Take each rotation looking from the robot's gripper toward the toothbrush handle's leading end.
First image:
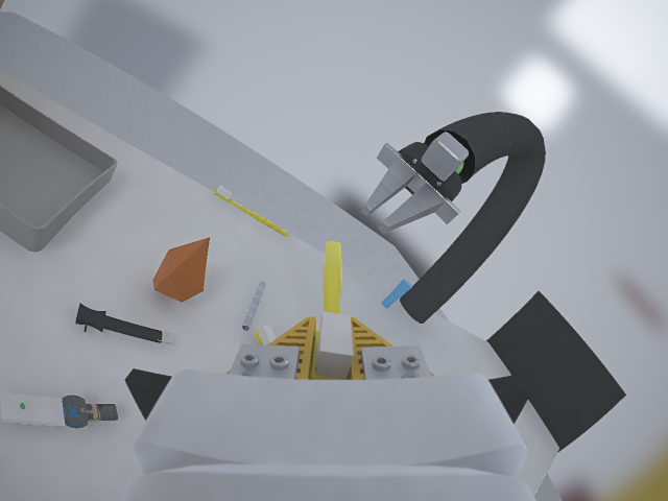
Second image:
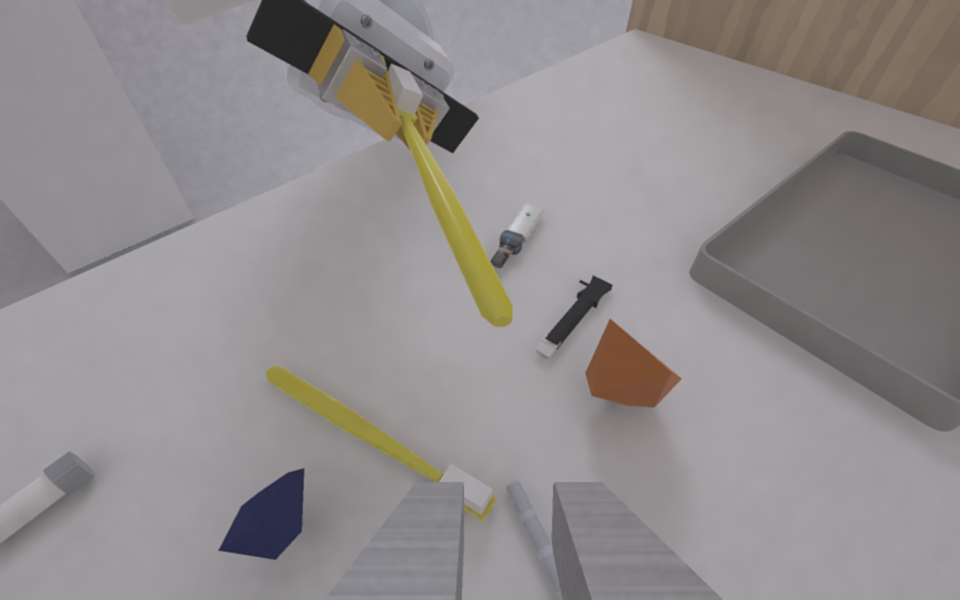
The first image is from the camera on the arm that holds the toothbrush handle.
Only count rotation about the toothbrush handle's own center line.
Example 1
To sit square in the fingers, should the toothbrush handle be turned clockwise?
no
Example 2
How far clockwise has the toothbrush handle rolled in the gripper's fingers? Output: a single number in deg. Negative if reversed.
10
